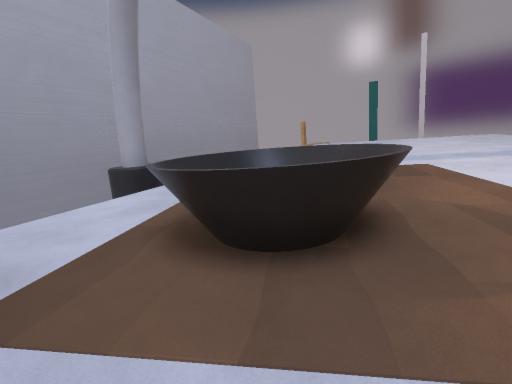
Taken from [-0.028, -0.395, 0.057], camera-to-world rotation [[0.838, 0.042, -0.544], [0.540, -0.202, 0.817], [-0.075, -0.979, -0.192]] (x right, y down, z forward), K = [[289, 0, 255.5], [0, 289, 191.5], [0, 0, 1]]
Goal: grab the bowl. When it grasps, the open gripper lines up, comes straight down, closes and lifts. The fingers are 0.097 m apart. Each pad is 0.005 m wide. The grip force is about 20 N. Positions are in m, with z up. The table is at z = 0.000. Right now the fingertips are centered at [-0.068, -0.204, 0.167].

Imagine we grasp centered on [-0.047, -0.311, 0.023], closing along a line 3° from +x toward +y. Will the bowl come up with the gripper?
No.
